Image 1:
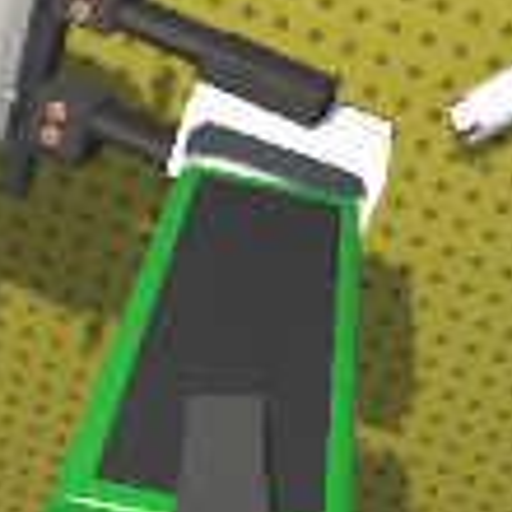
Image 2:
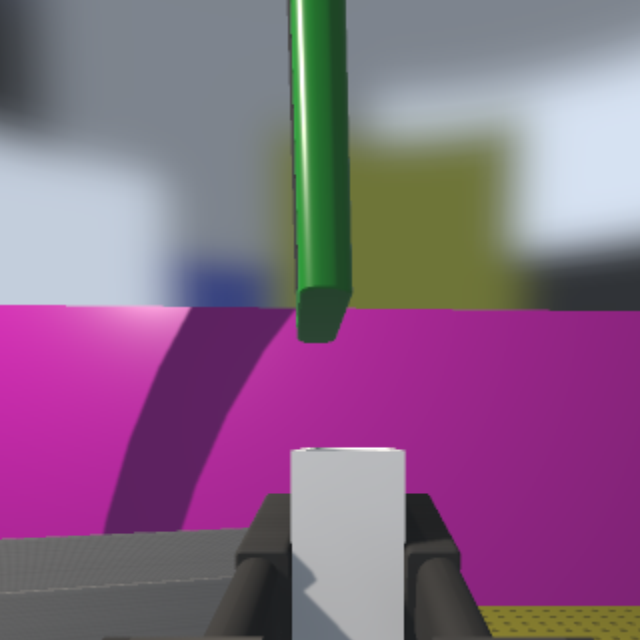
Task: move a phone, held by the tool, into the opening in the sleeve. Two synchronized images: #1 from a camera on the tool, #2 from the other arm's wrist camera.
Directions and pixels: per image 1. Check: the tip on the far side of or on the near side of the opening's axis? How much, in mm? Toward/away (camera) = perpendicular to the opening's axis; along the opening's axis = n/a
near side, 6.4 mm
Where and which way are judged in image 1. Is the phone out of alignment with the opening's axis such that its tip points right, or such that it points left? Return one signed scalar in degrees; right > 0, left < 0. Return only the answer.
-2
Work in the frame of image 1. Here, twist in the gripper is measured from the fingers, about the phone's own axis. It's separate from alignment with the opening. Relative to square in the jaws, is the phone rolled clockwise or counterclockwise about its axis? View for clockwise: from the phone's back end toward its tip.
clockwise
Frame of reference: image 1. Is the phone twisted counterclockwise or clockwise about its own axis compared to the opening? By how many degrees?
counterclockwise, 7°
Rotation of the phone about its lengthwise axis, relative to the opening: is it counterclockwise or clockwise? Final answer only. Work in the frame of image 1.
counterclockwise
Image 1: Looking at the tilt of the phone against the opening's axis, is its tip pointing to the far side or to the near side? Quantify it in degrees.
far side, 1°
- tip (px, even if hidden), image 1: (268, 200)
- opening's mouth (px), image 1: (275, 175)
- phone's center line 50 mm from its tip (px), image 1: (248, 299)
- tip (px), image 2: (320, 321)
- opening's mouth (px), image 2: (347, 448)
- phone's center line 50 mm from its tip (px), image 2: (314, 99)
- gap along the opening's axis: 29.6 mm
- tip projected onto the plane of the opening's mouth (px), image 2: (321, 448)
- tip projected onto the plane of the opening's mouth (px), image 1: (282, 153)
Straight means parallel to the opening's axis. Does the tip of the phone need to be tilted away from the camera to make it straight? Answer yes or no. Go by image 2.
yes
